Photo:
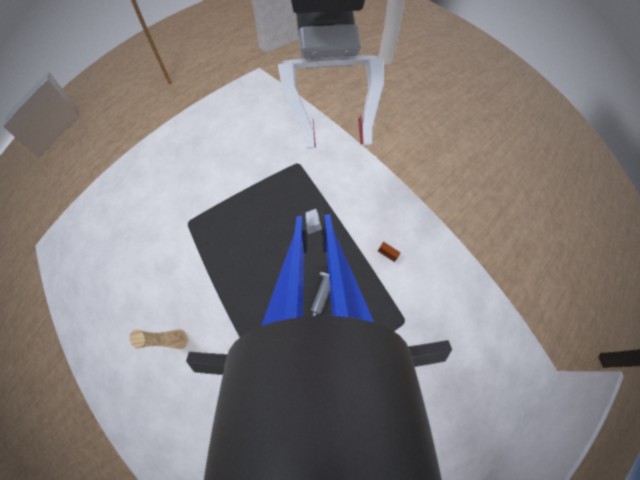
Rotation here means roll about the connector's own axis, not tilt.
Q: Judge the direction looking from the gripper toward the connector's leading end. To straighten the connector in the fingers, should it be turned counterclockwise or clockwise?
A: clockwise
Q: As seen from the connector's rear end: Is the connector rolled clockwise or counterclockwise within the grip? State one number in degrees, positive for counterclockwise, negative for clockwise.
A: 18
